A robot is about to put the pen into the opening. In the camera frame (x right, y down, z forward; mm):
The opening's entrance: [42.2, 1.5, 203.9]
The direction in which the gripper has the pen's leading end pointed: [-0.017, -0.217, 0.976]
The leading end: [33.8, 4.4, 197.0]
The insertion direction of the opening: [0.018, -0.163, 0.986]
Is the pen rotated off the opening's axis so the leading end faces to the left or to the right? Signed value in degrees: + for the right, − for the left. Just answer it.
-2
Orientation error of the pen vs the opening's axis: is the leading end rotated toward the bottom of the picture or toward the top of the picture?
up
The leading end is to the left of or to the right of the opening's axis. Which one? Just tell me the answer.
left
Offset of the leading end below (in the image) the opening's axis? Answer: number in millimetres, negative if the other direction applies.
1.8
